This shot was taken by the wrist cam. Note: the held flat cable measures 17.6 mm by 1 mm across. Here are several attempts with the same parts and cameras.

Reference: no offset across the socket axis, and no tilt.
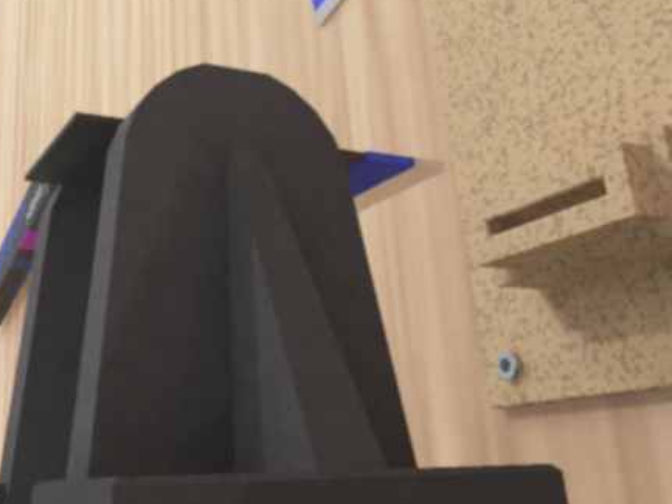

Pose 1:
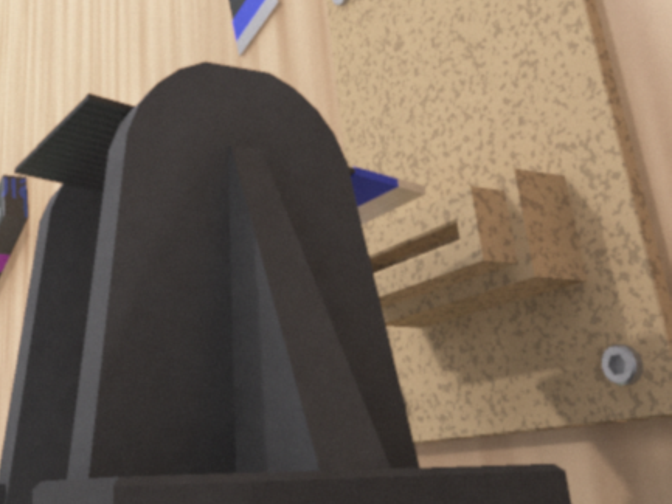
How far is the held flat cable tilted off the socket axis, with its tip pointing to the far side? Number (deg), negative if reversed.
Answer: 5
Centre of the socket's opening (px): (405, 251)
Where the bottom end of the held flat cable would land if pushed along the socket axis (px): (425, 222)

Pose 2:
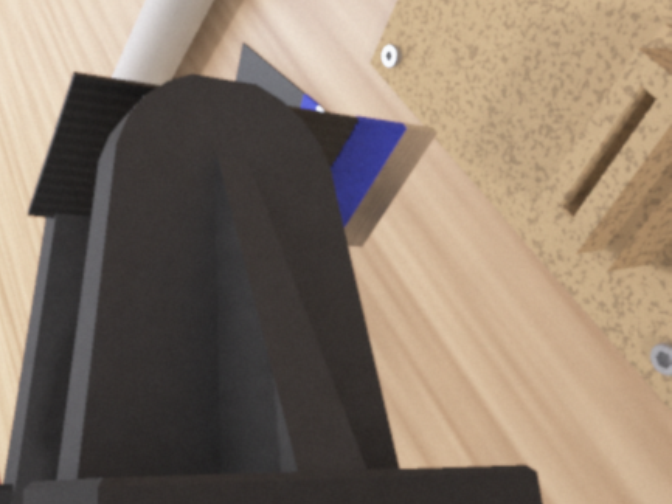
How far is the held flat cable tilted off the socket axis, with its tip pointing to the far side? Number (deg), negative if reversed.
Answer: 0
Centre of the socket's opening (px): (605, 155)
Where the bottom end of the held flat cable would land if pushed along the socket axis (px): (568, 173)

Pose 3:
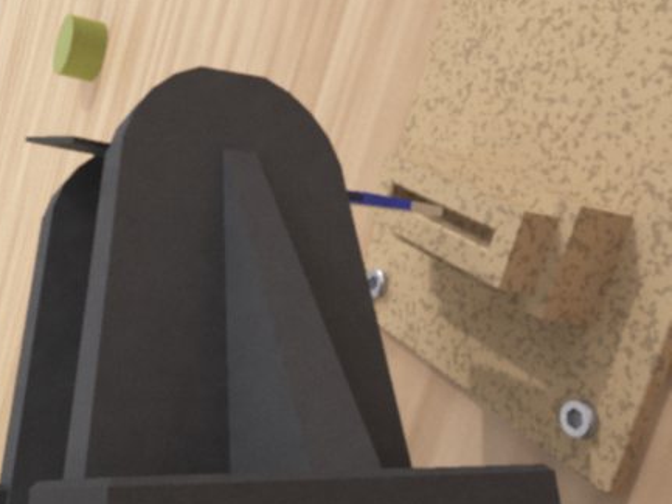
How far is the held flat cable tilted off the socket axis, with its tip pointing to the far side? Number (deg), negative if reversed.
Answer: 0
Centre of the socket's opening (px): (435, 213)
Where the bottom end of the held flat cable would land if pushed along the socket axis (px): (436, 214)

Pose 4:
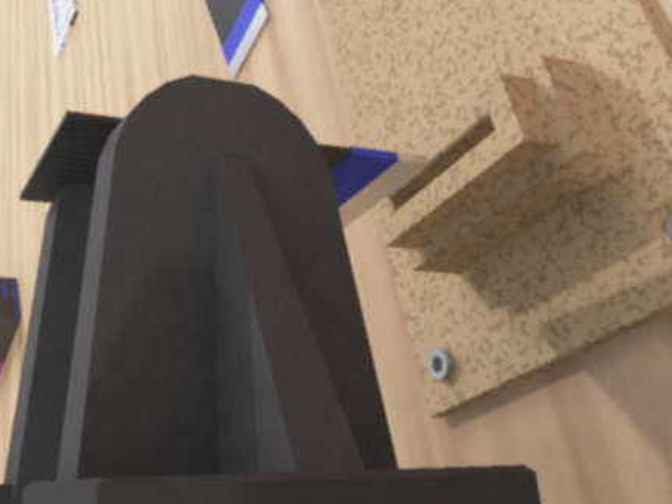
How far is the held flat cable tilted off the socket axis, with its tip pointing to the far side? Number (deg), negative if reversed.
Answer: 0
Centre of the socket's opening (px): (437, 166)
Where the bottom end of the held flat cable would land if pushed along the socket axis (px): (422, 200)

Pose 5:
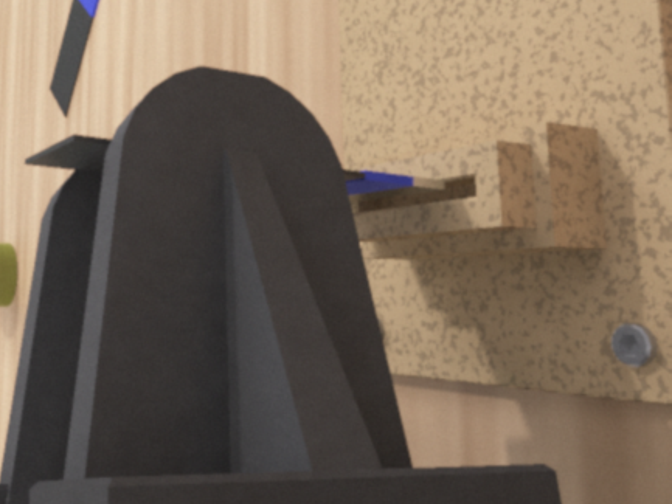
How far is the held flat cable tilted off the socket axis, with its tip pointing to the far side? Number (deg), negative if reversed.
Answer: -4
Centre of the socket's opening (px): (410, 196)
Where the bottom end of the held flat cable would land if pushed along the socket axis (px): (397, 192)

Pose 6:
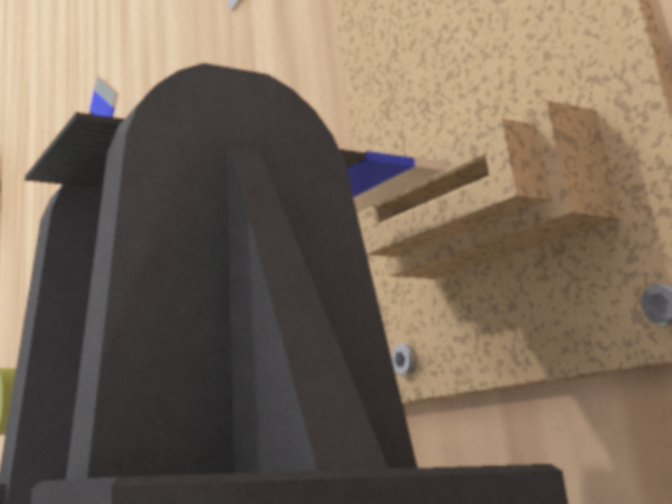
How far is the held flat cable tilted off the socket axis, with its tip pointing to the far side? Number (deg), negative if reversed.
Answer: -2
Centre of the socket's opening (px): (426, 192)
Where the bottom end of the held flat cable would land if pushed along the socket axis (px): (427, 195)

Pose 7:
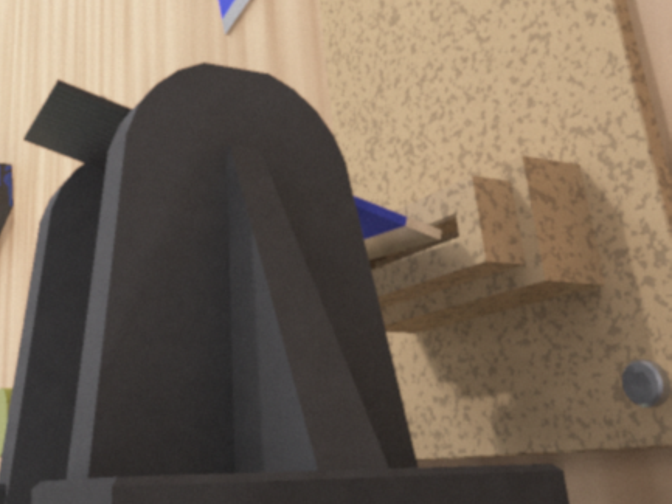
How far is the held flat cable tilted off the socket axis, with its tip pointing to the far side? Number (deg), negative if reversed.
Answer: -8
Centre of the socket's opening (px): (397, 249)
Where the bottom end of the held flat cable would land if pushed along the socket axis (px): (399, 250)
